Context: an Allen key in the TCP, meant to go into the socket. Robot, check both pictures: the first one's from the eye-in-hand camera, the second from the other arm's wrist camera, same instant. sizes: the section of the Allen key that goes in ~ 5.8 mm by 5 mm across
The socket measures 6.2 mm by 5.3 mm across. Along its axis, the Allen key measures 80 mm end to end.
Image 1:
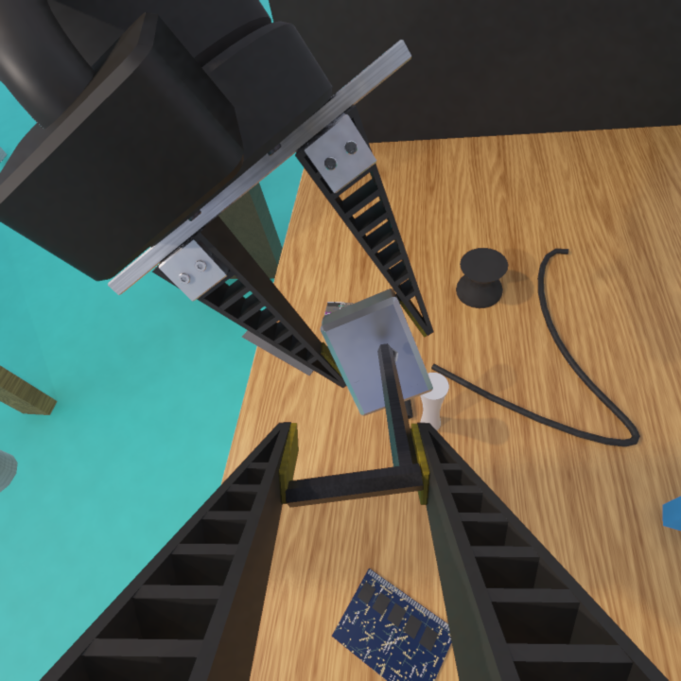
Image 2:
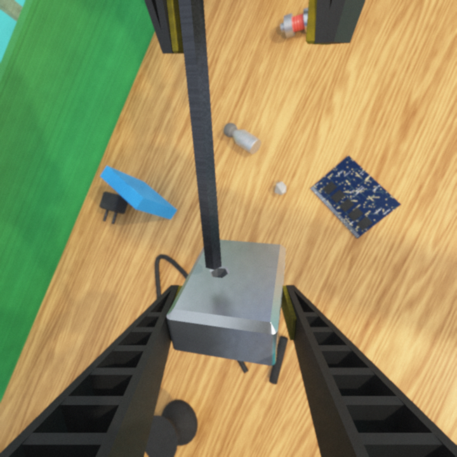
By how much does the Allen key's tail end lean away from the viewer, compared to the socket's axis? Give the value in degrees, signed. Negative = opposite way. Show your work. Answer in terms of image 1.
If it were straight, the Allen key would be seen about 22° from end-on
It's seen about 22° from end-on
Its tail end leans 22 - 22 = 0°
So: 0
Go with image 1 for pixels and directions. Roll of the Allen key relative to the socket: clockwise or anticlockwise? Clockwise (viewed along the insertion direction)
clockwise
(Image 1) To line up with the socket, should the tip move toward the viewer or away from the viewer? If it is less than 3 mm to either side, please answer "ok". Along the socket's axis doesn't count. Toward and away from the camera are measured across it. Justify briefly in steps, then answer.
Image 1: tip at (384, 349), socket at (389, 356)
Image 2: tip at (213, 265), socket at (219, 271)
Let g be the gap along the axis, d the offset away from image 1's camera, and s the offset to the right in image 1
s ≈ -1.5 mm
In image 1 it looks -2.8 mm out along the axis: 0.39 g + 0.92 d + 0.01 s = -2.8
In image 2 it looks 2.2 mm out along the axis: 0.79 g + 0.54 d + 0.29 s = 2.2
Solving: g = 7.6 mm, d = -6.3 mm
So: away
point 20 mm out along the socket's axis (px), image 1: (394, 376)
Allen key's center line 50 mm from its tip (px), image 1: (396, 415)
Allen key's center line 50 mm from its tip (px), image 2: (199, 92)
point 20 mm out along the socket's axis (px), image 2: (215, 221)
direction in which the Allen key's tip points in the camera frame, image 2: [0.04, 0.86, 0.50]
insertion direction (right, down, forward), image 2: [0.04, 0.86, 0.50]
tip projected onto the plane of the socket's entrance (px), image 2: (215, 283)
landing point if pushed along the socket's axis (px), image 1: (383, 342)
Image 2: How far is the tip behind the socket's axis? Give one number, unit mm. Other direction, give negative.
-6.1
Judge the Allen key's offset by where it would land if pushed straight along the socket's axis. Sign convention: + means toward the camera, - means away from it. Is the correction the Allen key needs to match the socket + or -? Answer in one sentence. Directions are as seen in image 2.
The correction is -.
